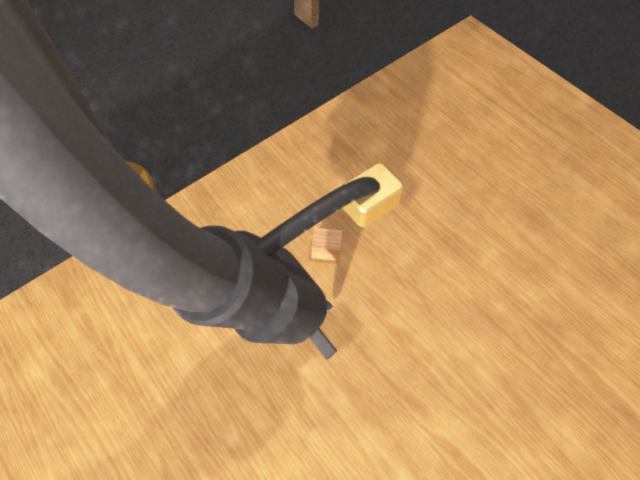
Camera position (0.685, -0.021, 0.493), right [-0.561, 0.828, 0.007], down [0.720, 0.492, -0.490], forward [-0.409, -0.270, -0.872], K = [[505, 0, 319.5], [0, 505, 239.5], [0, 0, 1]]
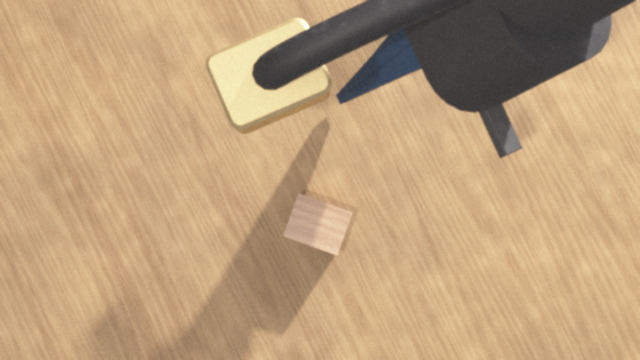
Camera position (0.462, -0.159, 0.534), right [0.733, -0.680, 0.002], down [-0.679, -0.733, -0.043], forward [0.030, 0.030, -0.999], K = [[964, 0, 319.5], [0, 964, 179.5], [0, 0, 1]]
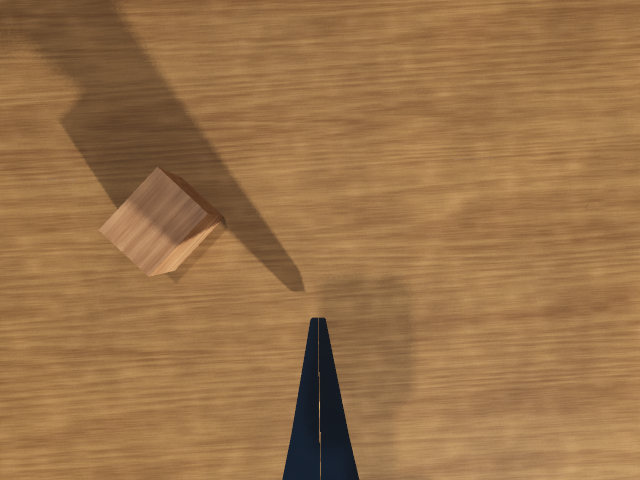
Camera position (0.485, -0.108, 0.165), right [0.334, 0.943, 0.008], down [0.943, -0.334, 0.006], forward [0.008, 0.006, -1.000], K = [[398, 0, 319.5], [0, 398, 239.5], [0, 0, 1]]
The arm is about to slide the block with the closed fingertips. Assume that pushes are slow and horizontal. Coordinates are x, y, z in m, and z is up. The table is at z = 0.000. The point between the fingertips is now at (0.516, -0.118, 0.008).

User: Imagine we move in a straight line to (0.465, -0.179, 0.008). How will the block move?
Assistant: It slides, and turns clockwise by about 40° (seen from above).

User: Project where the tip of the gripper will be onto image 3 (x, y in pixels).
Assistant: (128, 251)

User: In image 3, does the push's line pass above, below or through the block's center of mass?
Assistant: Below it
